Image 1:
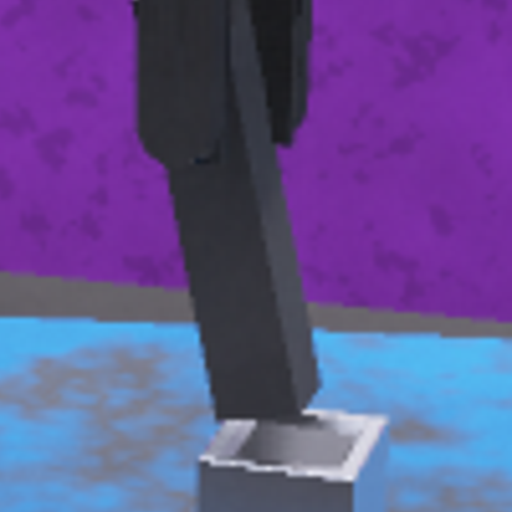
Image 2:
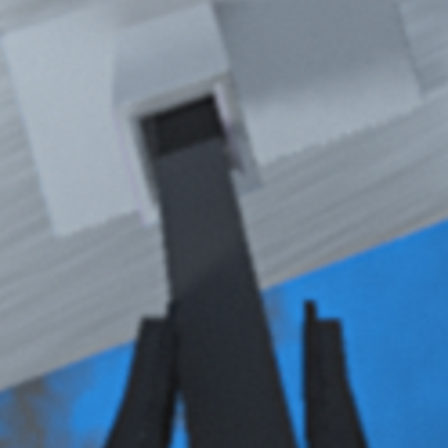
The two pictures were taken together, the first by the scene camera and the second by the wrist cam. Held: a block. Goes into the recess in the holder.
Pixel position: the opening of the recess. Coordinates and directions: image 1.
(294, 437)
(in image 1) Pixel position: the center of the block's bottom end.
(269, 403)
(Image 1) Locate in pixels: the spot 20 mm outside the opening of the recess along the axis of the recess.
(295, 331)
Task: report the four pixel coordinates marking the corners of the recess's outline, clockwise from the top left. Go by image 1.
(257, 412), (356, 424), (333, 464), (231, 451)
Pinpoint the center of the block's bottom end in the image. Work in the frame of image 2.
(195, 178)
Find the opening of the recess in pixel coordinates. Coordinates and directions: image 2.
(187, 147)
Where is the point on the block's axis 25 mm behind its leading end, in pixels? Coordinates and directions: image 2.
(210, 260)
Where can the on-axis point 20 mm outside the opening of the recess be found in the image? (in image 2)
(192, 187)
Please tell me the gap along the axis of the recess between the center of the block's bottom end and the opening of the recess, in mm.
6.1 mm
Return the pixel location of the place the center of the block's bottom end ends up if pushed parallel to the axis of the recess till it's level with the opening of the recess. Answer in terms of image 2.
(194, 166)
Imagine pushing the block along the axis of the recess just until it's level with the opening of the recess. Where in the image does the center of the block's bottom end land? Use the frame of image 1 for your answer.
(269, 435)
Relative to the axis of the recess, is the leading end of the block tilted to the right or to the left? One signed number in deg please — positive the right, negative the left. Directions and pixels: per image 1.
11
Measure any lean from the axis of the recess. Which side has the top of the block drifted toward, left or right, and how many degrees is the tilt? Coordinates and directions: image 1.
Left, 11°
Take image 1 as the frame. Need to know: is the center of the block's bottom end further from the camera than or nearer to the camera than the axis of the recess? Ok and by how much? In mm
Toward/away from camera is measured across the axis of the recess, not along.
further, 0.8 mm
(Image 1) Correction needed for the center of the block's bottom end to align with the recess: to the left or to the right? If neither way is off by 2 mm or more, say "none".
right
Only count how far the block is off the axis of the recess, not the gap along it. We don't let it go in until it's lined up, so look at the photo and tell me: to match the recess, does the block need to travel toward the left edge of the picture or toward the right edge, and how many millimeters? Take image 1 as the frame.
Toward the right edge, 4.3 mm
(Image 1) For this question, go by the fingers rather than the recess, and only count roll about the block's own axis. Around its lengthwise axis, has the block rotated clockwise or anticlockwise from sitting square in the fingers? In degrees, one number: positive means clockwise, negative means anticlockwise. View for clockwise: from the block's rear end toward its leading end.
-14
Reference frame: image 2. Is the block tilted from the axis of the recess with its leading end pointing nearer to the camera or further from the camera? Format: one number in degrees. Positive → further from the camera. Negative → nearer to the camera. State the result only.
-11
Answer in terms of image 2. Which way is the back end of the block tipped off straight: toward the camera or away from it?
The back end is tipped away from the camera.
